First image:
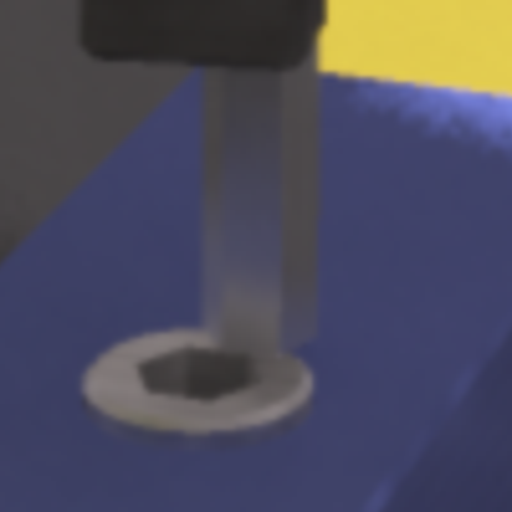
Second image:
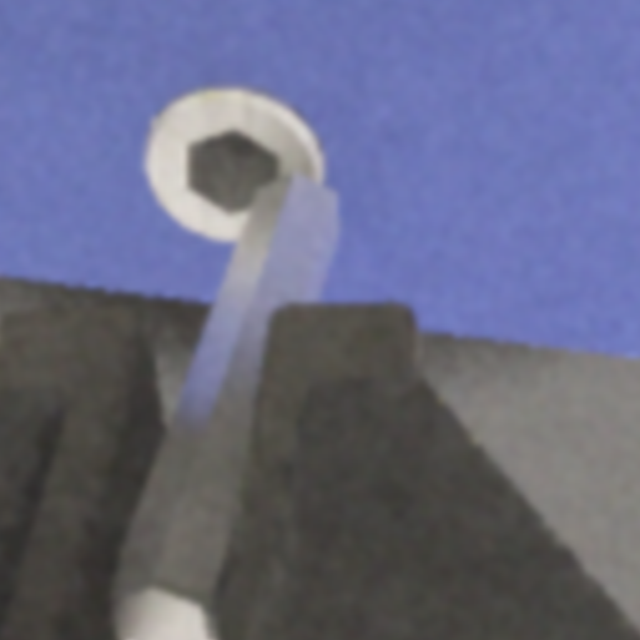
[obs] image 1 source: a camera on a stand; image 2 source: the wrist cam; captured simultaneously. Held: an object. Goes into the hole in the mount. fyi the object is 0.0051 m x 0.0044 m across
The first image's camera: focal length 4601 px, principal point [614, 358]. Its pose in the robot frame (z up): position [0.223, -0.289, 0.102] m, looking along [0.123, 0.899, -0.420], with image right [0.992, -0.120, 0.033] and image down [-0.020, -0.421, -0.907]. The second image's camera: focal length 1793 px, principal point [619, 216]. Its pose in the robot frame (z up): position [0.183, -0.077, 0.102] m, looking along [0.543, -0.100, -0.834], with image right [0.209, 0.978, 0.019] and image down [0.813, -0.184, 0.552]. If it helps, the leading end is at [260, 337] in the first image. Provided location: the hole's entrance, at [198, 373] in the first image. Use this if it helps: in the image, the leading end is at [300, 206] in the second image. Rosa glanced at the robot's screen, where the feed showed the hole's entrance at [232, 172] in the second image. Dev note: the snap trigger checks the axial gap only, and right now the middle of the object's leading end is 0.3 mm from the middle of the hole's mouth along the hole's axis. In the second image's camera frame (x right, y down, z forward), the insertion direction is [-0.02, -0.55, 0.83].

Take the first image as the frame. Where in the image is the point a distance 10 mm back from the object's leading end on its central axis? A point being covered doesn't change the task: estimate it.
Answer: [261, 132]
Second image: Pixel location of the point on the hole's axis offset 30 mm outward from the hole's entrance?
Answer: [115, 557]
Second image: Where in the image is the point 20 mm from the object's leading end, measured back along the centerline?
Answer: [219, 445]
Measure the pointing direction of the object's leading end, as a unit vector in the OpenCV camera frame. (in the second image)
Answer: [0.04, -0.56, 0.83]
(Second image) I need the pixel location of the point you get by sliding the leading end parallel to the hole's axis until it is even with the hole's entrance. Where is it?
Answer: [300, 204]
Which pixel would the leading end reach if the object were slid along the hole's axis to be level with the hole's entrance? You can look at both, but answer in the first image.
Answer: [260, 343]
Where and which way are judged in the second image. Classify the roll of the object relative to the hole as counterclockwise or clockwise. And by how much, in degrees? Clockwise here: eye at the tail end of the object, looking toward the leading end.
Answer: 9 degrees counterclockwise
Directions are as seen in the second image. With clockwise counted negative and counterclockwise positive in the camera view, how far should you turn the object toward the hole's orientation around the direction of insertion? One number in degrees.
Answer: -9°
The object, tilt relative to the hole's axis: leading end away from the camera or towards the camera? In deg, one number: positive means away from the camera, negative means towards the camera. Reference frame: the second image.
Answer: -2
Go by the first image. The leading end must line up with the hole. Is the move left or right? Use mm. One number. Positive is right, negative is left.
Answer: -3
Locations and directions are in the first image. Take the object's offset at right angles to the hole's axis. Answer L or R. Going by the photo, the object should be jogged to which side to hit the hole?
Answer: L
